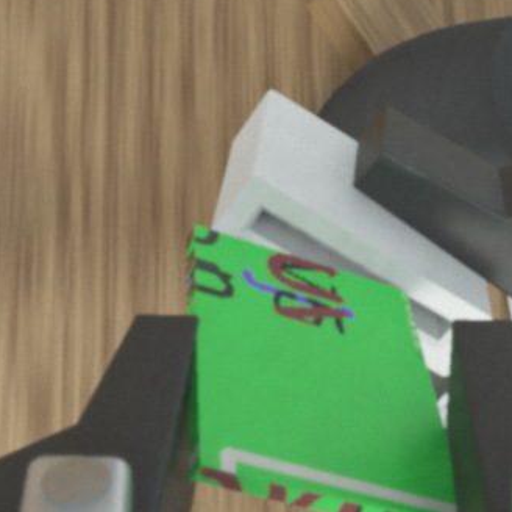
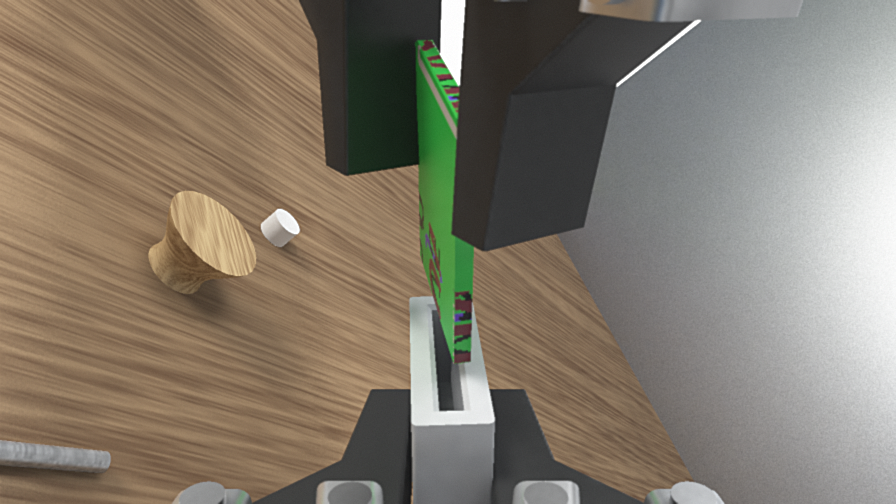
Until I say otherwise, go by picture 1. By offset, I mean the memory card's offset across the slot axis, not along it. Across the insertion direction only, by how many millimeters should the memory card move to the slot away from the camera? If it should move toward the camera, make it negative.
+3.3 mm
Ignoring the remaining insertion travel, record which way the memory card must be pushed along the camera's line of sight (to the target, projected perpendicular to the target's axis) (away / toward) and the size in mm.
Away, 3.3 mm
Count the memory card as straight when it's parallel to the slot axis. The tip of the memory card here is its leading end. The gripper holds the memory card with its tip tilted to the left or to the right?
The tip is tilted to the left.
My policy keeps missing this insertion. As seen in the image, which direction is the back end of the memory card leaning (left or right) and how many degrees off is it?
Right, 9 degrees
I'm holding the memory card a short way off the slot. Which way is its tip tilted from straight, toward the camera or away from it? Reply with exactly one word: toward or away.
toward
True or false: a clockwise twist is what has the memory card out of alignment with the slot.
False
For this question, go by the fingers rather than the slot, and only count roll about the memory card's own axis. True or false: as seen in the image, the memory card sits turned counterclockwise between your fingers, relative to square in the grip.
False
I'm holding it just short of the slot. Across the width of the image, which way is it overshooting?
To the left.
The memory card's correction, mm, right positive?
5.7 mm
